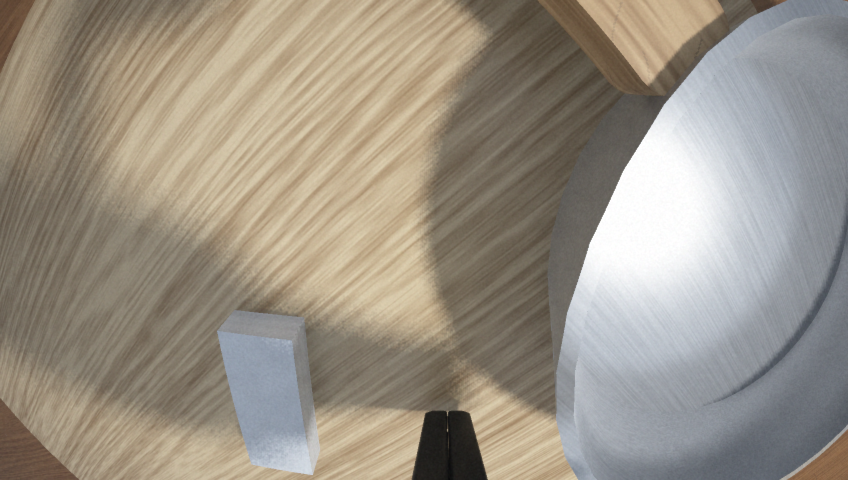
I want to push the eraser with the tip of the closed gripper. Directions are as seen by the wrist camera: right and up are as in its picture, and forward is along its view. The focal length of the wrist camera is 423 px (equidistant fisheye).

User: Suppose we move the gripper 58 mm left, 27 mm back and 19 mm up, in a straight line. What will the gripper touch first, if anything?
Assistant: Nothing
